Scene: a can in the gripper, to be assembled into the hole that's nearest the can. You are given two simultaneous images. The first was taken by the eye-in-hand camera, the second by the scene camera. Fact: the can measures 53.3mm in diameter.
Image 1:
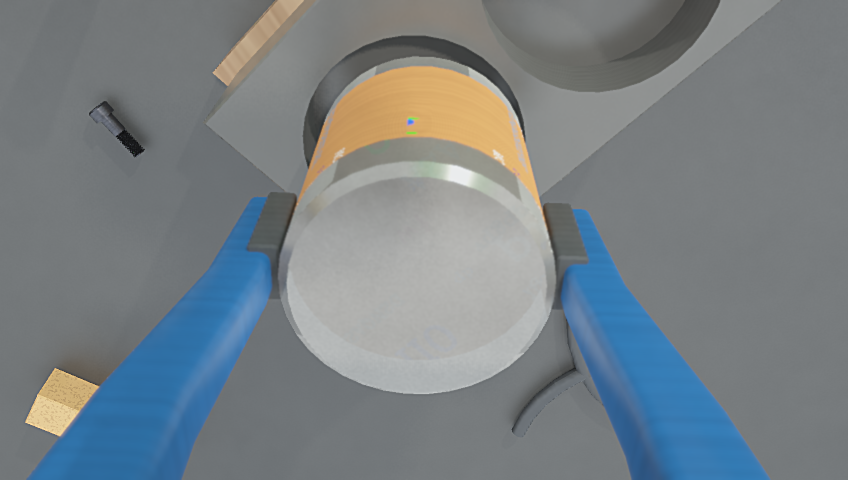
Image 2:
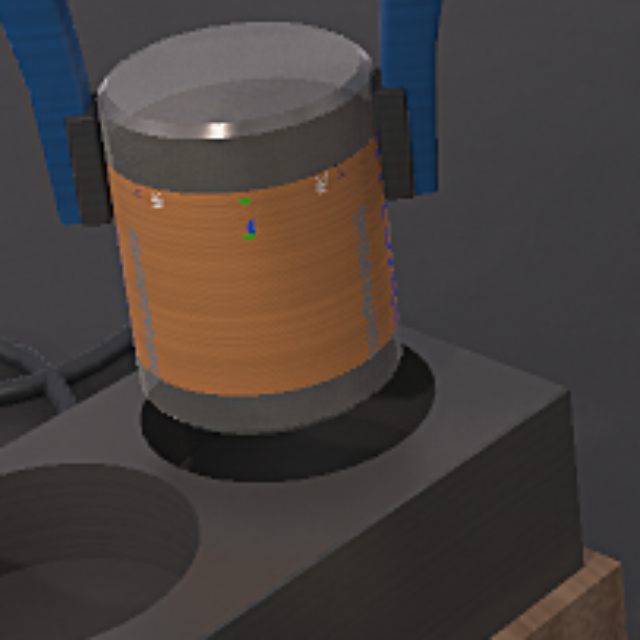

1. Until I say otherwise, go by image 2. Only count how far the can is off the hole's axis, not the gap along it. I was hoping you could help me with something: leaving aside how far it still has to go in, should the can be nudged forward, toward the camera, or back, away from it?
back

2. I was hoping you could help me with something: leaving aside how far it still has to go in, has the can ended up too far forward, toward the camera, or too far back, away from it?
forward
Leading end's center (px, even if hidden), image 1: (422, 153)
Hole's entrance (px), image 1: (414, 146)
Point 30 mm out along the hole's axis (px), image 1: (411, 195)
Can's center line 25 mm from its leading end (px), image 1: (420, 196)
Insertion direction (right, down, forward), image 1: [0.00, -0.50, 0.86]
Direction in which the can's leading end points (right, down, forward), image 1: [0.01, -0.50, 0.86]
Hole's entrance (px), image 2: (287, 399)
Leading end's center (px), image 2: (272, 368)
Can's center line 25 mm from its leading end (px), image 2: (257, 259)
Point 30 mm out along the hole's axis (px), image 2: (270, 270)
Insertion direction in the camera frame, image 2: [0.10, 0.92, 0.37]
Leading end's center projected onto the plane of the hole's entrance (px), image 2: (276, 404)
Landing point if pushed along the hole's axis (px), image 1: (422, 141)

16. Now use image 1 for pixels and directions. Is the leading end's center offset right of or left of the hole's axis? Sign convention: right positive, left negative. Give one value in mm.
+2.2
